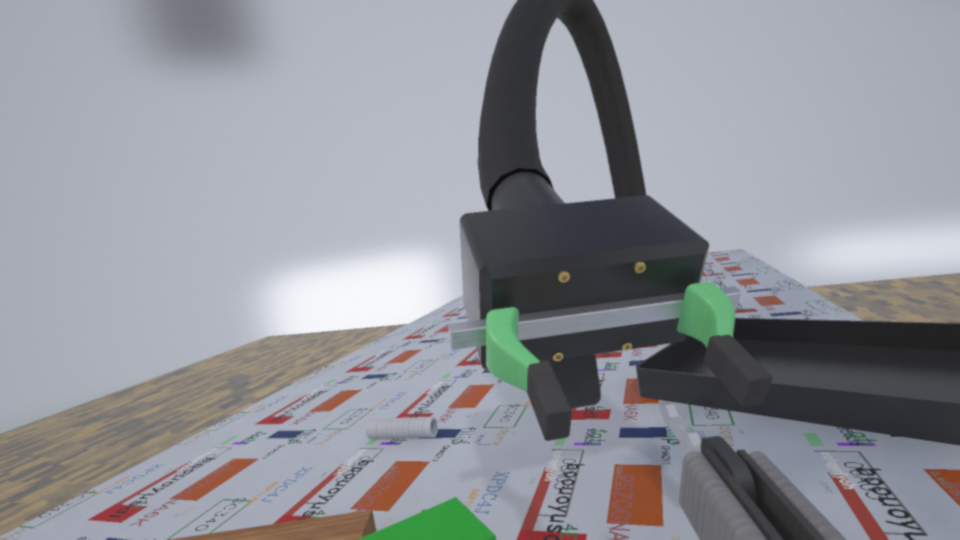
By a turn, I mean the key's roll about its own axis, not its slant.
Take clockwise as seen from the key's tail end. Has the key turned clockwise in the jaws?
No

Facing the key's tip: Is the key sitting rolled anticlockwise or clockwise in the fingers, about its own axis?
Clockwise

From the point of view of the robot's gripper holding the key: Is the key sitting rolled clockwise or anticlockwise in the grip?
Anticlockwise
